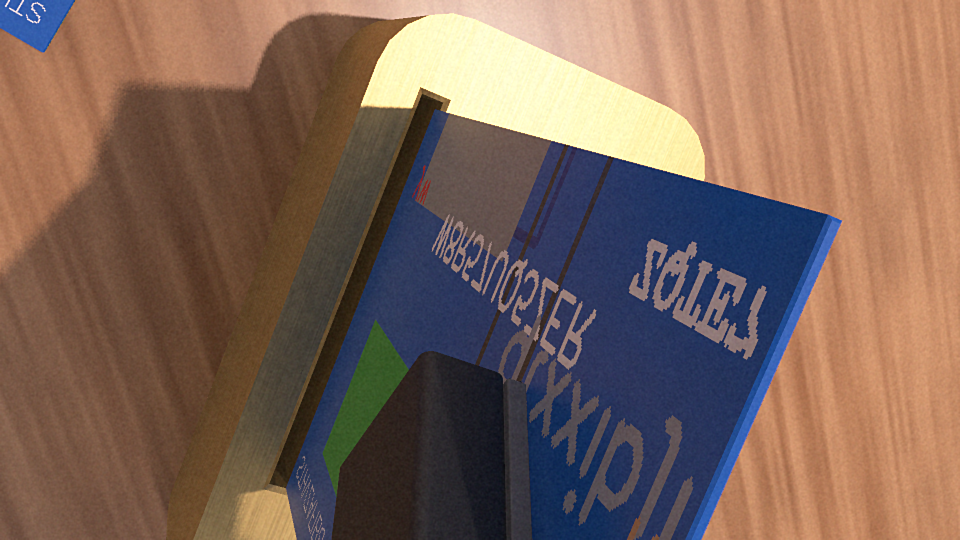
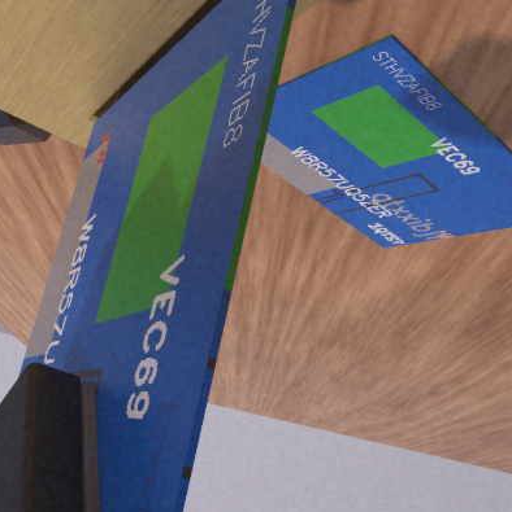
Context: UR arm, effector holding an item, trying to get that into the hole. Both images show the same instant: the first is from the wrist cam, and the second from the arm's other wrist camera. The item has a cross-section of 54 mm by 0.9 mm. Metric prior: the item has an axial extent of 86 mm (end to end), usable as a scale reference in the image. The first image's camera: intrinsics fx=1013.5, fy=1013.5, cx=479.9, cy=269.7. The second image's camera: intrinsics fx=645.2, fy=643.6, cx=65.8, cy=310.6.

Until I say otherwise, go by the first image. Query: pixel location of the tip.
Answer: [361, 303]
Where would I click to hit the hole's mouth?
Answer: [355, 297]
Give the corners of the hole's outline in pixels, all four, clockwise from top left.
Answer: [423, 93], [444, 102], [291, 491], [269, 485]
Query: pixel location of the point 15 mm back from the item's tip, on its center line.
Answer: [381, 333]
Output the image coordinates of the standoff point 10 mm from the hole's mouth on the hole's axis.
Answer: [367, 316]
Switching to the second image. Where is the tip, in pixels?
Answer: [174, 48]
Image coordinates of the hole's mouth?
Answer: [180, 44]
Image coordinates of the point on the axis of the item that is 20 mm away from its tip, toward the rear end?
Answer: [141, 171]
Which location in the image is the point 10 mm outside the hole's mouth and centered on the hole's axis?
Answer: [164, 103]
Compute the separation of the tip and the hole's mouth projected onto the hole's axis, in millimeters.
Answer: 1
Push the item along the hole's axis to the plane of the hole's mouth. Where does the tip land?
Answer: [176, 41]
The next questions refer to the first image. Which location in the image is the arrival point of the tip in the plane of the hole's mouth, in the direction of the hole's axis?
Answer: [360, 300]
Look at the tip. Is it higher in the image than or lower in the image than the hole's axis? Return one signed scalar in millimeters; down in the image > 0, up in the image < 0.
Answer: 0
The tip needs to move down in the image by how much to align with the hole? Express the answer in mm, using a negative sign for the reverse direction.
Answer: 0
